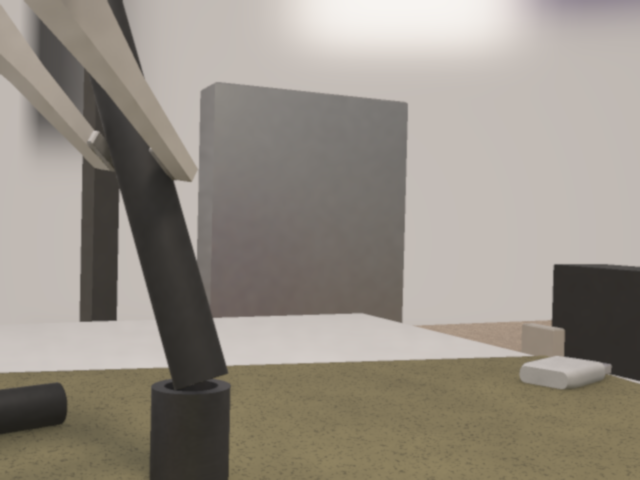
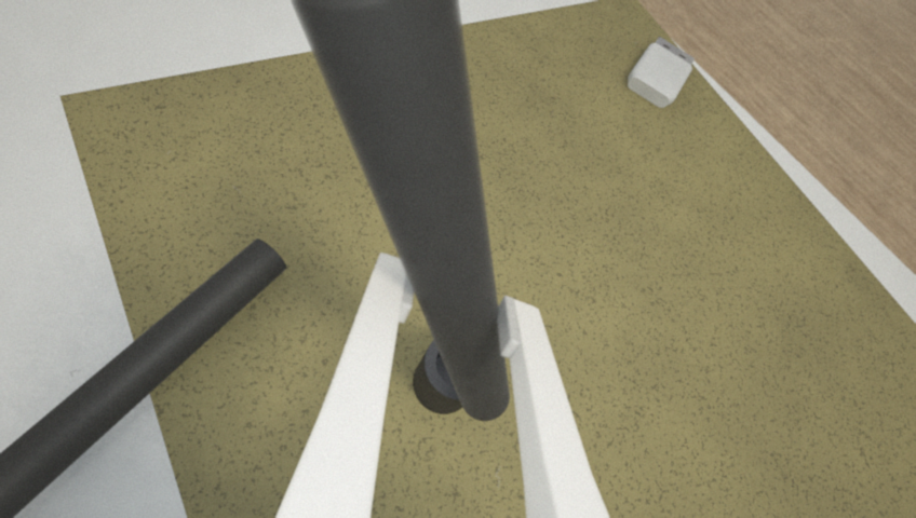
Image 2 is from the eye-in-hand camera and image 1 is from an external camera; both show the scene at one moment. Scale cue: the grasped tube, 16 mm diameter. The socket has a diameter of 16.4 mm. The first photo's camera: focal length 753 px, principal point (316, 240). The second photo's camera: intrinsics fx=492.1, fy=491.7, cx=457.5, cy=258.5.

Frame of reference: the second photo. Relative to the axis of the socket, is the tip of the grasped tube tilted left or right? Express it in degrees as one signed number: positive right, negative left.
+20
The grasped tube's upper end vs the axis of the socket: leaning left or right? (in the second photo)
left
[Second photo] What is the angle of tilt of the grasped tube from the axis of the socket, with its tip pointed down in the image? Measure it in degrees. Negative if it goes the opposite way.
+6
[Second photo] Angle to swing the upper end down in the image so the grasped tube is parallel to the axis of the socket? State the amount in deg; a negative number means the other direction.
+6
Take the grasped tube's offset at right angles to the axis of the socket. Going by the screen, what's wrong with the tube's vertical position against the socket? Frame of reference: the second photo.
It's low
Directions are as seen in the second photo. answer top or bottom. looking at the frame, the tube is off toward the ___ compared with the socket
bottom
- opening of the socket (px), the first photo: (191, 385)
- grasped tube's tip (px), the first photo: (201, 381)
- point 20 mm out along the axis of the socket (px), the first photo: (192, 319)
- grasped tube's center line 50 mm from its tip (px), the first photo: (156, 218)
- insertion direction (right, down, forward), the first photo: [-0.02, 1.00, 0.02]
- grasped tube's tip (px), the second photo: (484, 396)
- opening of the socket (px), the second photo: (459, 363)
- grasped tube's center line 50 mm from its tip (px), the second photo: (467, 332)
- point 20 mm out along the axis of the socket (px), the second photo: (474, 346)
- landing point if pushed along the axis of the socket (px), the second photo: (481, 398)
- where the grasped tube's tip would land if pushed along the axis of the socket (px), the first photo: (201, 395)
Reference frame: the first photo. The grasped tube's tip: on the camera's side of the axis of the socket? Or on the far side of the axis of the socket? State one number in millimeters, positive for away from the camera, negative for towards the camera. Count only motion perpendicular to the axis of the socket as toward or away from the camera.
-13.0
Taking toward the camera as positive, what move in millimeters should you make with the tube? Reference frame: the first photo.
-13.0 mm
